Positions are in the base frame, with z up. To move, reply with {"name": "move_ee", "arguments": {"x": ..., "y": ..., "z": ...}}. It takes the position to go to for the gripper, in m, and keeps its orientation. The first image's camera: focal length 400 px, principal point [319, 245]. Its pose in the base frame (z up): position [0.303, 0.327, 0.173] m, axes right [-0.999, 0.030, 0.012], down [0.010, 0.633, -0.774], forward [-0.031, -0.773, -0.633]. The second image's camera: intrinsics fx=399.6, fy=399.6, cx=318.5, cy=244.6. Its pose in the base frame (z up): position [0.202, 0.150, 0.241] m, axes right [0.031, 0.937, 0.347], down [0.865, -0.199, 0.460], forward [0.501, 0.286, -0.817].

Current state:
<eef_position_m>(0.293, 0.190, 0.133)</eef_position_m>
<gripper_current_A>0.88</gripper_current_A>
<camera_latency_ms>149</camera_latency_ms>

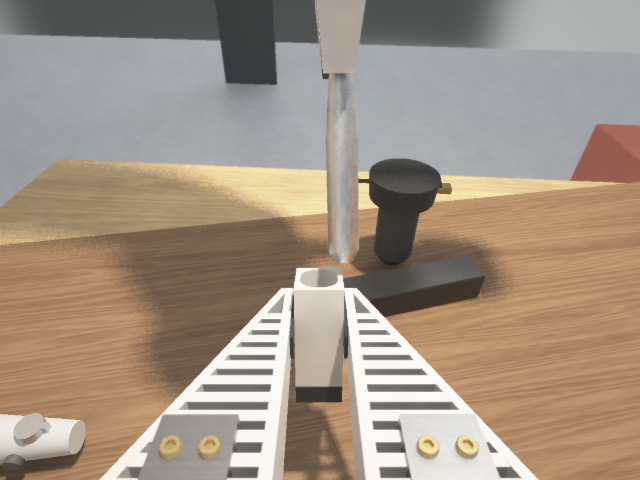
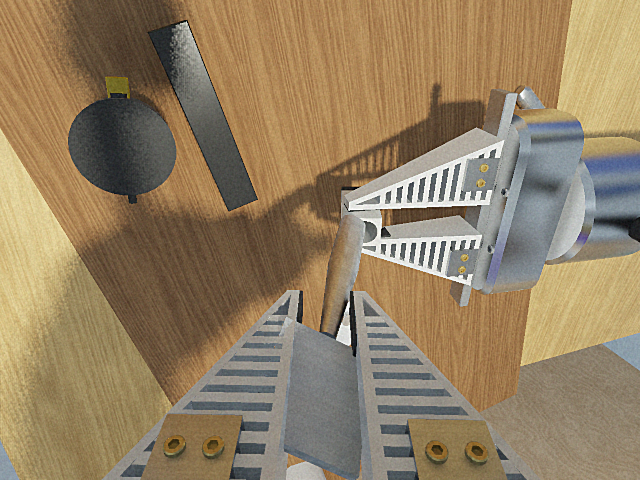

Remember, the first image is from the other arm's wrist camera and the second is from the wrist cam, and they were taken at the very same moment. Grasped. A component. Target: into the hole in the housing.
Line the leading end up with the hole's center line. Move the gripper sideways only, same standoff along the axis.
{"name": "move_ee", "arguments": {"x": 0.302, "y": 0.194, "z": 0.135}}
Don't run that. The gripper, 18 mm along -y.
{"name": "move_ee", "arguments": {"x": 0.293, "y": 0.172, "z": 0.133}}
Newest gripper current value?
0.88 A
